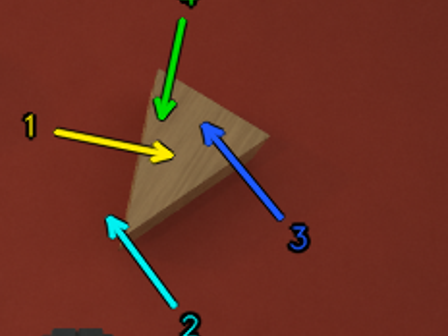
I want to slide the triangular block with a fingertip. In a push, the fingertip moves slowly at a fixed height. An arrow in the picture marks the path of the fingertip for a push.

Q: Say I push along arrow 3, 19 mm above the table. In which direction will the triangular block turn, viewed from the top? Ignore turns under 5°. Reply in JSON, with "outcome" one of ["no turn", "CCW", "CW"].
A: {"outcome": "CCW"}
